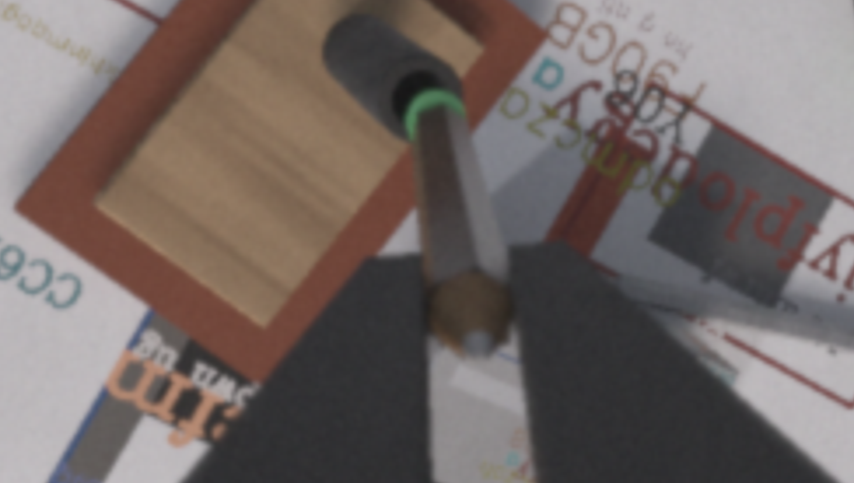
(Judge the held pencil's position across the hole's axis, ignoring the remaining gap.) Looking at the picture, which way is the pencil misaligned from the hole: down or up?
Down

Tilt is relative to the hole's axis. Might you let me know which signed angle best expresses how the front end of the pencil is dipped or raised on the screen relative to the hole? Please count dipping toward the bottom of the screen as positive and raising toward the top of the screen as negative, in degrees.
+2°

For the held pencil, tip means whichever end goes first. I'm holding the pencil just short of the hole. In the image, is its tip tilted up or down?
Down

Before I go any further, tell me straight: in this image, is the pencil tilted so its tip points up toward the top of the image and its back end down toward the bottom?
No

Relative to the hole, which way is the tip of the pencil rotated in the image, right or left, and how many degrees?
Right, 12 degrees
